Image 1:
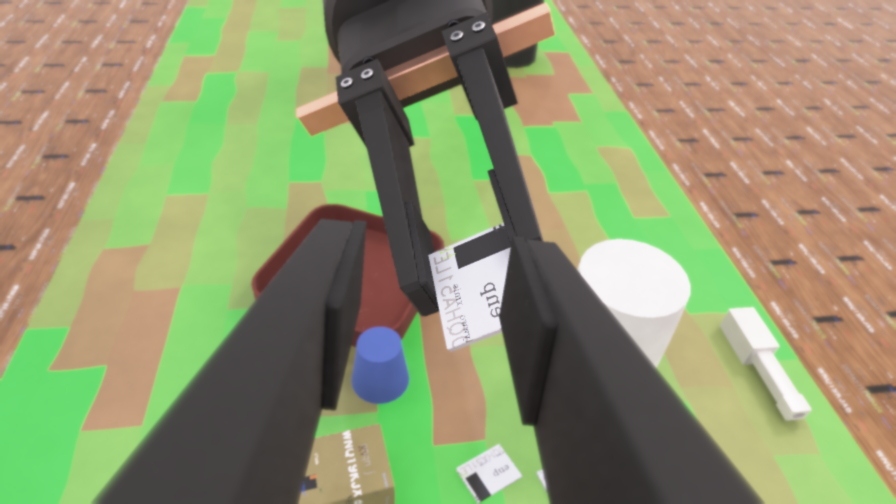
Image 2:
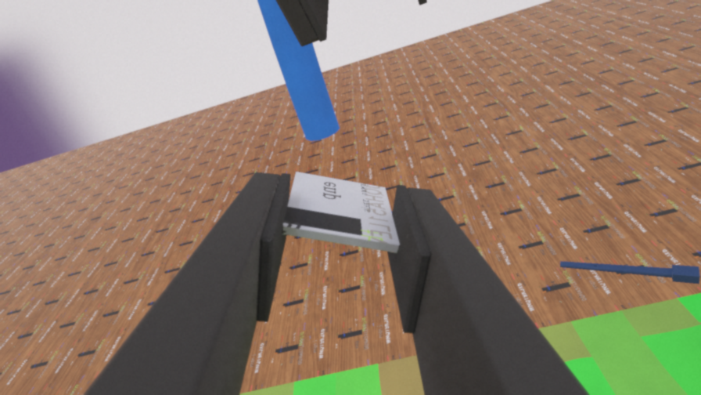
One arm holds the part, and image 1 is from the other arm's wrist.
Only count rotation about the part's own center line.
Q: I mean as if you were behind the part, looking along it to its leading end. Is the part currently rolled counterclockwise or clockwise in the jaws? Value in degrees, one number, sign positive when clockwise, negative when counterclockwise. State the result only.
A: 5
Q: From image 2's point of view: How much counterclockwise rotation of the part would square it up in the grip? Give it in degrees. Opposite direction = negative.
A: 5
